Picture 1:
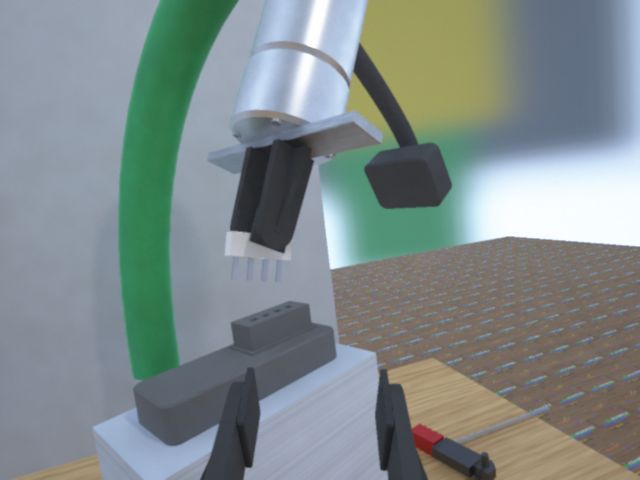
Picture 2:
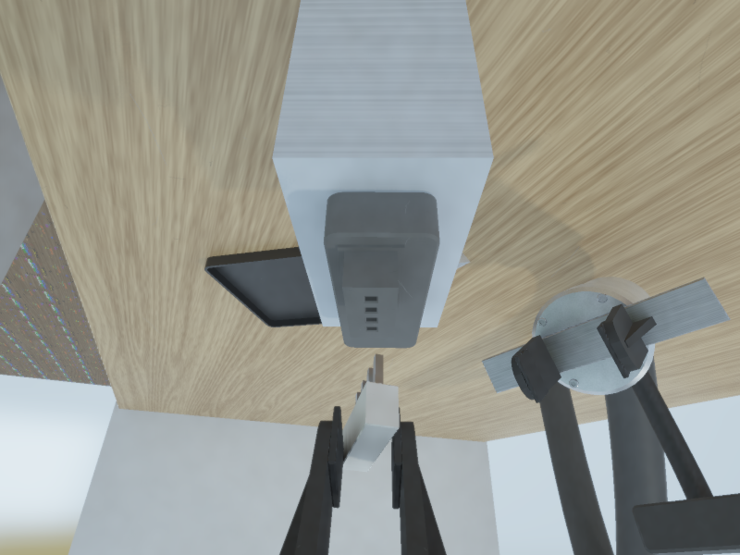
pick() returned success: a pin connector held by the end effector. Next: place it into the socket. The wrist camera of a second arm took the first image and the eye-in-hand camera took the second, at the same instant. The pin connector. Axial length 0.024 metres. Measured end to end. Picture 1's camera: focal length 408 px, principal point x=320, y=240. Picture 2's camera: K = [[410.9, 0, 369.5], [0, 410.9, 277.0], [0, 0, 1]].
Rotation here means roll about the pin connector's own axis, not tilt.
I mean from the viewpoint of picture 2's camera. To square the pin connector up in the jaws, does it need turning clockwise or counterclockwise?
counterclockwise

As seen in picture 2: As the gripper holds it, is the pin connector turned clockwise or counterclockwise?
clockwise

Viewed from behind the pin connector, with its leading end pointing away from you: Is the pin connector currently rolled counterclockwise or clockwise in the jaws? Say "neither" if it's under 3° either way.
clockwise

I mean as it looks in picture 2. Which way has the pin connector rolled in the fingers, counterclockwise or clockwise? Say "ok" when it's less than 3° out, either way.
clockwise
